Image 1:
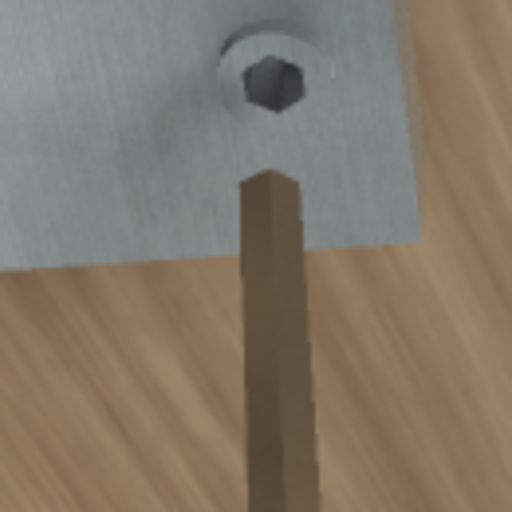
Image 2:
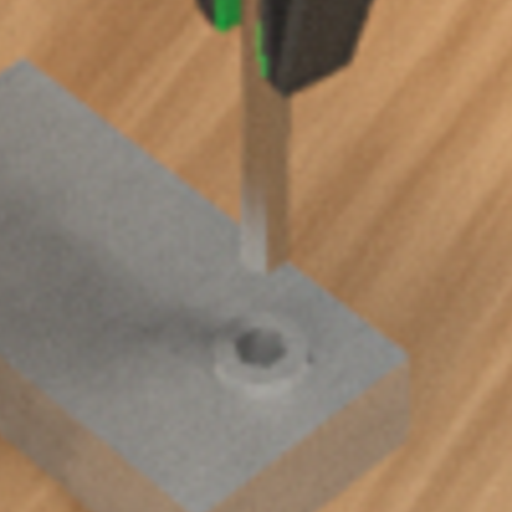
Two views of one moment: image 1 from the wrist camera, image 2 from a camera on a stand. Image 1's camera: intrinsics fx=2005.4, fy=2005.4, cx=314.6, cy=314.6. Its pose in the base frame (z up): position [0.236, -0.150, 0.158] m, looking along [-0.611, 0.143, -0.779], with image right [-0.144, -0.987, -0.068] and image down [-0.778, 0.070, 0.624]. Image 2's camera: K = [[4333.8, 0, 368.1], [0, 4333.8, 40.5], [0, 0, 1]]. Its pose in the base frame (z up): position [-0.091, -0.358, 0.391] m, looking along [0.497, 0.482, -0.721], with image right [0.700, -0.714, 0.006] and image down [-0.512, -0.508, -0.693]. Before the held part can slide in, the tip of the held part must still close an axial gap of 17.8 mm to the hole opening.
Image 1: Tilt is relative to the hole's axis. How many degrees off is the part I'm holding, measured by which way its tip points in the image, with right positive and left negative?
-7°

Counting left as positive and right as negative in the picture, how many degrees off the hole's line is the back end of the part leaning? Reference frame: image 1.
-7°

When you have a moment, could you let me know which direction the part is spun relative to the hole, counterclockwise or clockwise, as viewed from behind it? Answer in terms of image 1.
Clockwise

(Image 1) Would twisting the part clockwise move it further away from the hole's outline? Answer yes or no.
Yes

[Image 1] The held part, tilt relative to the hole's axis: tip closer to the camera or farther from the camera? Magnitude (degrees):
Closer, 3°

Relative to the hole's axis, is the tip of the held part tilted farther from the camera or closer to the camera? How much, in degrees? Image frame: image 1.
Closer, 3°
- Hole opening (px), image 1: (273, 84)
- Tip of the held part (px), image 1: (269, 193)
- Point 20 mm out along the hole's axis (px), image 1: (254, 206)
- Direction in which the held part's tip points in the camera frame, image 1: [-0.05, -0.67, 0.74]
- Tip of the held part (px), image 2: (263, 254)
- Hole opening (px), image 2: (260, 347)
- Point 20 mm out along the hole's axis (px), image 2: (258, 236)
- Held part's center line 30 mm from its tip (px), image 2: (265, 103)
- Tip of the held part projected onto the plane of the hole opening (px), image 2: (265, 353)
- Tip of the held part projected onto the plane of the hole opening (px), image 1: (285, 85)
